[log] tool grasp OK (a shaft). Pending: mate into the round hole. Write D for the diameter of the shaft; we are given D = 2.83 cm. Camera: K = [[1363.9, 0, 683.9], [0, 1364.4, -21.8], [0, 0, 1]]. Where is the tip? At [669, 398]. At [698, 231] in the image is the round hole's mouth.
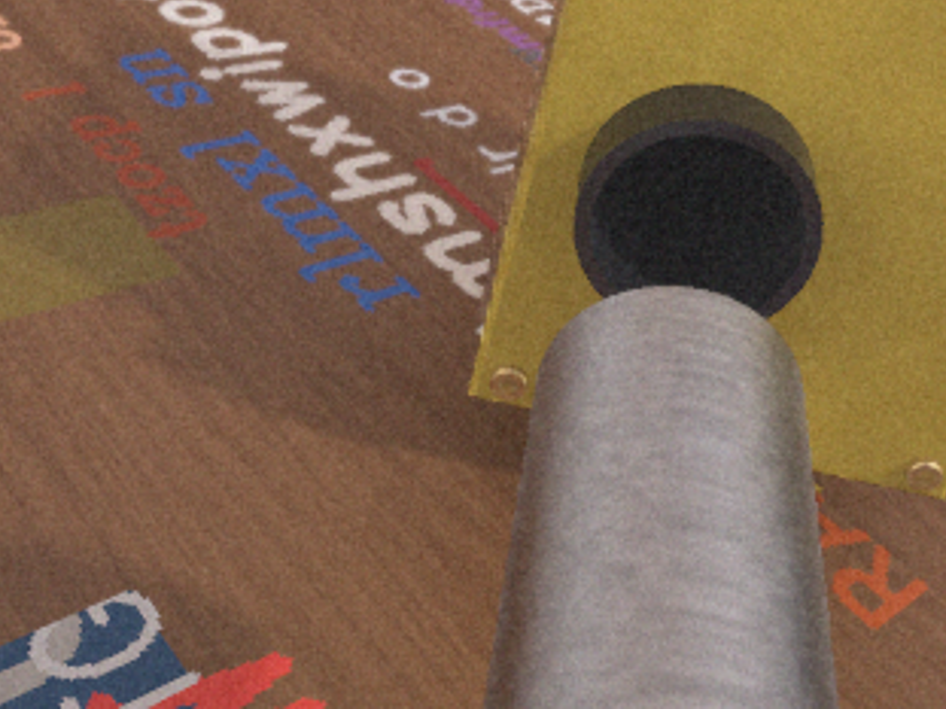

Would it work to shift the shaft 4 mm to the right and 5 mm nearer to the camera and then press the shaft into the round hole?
No. That move goes the wrong way. Shift the shaft 4 mm to the right and 5 mm further from the camera. Then push it straight in.
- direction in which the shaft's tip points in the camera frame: [0.01, -0.38, 0.92]
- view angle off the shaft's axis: 40°
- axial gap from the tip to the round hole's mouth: 42 mm
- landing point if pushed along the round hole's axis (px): [672, 196]
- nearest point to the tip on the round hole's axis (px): [702, 440]
